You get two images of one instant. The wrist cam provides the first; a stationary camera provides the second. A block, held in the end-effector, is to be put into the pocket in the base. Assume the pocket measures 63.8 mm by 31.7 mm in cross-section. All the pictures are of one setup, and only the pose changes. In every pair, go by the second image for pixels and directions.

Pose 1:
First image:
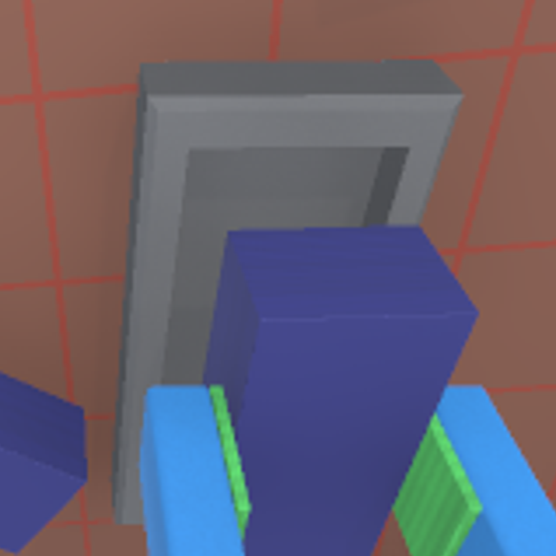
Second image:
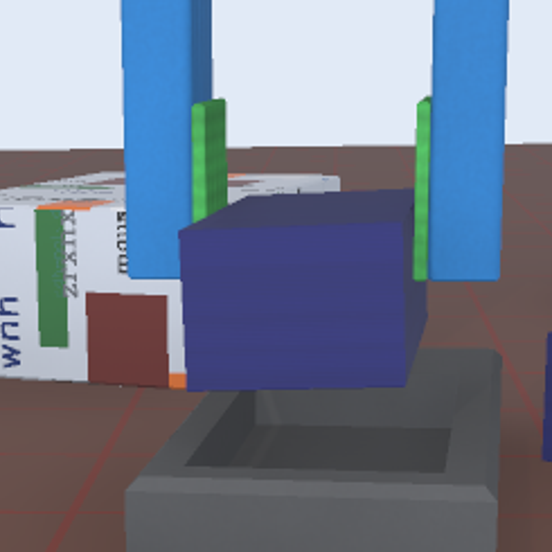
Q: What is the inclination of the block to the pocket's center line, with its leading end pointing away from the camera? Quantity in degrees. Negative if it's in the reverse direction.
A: -1
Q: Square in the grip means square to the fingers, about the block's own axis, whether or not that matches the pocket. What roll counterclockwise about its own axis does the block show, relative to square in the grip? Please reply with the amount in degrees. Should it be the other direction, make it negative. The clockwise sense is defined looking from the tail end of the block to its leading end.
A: 0
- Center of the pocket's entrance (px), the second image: (337,415)
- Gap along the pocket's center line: 8 mm

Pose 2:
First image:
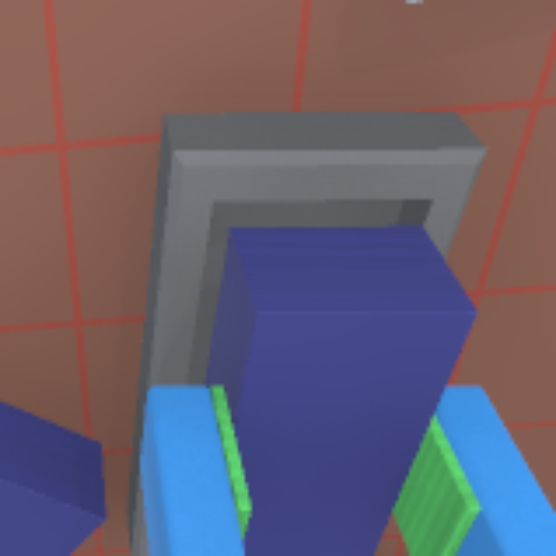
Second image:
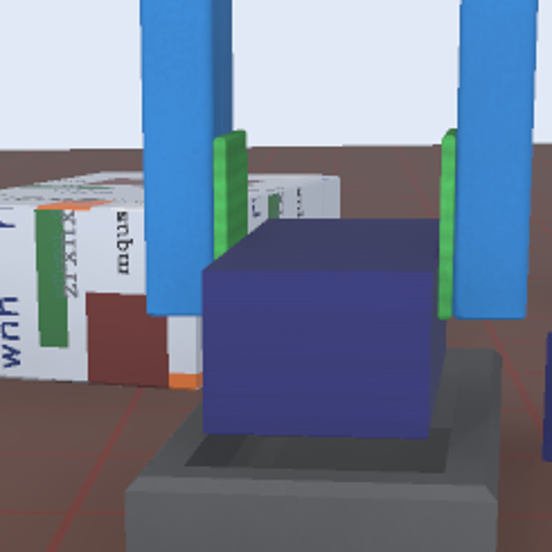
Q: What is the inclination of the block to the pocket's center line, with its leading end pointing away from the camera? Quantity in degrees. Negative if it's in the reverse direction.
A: 0
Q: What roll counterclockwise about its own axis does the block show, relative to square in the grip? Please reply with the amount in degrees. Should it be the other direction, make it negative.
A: 0
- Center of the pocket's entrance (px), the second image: (337,415)
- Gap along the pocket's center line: 4 mm

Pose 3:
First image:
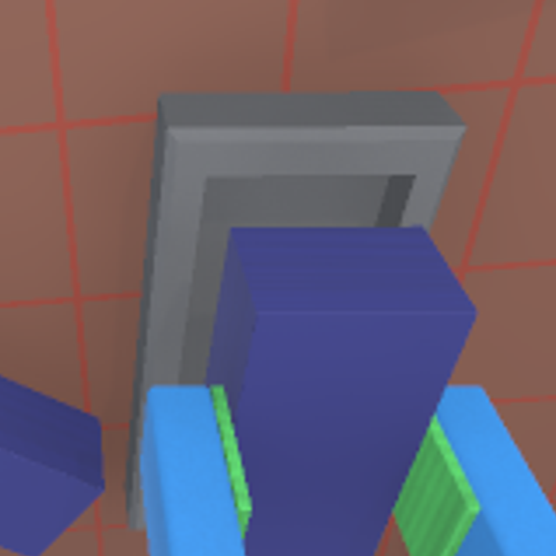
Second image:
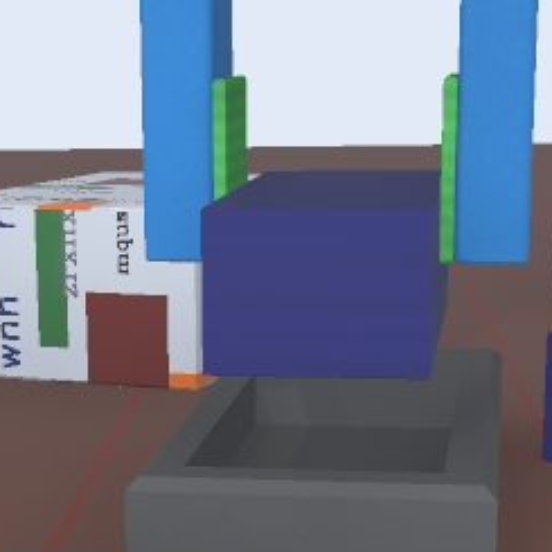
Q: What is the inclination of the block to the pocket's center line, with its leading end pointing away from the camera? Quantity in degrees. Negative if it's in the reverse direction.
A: 0
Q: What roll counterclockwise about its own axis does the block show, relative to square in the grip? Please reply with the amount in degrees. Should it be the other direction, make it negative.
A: 0
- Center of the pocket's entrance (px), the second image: (337,415)
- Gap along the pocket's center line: 11 mm

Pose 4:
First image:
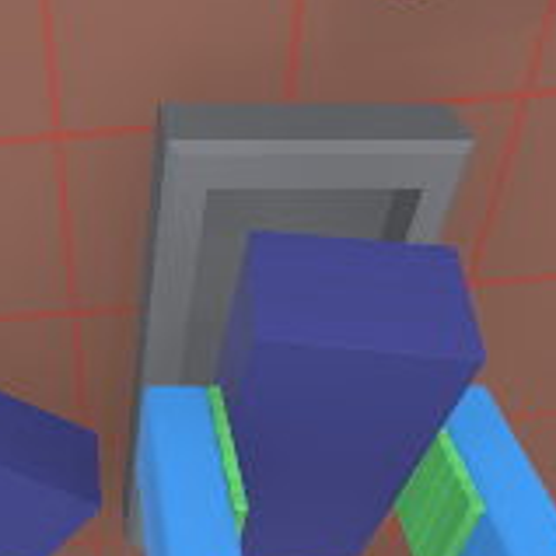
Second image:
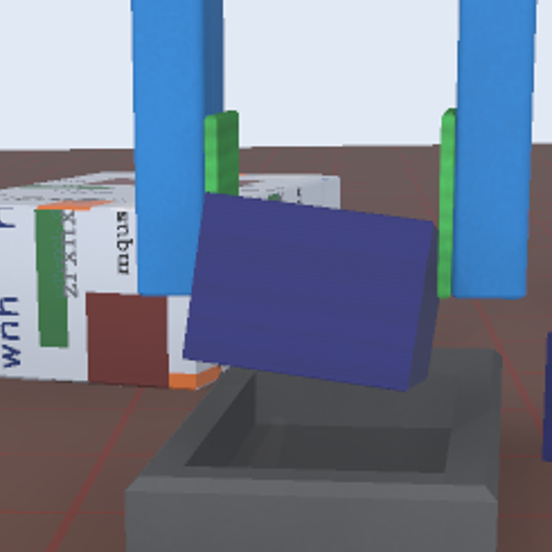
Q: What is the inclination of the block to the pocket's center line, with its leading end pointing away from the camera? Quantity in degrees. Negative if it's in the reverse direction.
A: -8
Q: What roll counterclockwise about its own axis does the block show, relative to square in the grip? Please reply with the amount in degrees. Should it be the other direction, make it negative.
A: 0
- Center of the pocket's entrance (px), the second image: (337,415)
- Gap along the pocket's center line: 7 mm
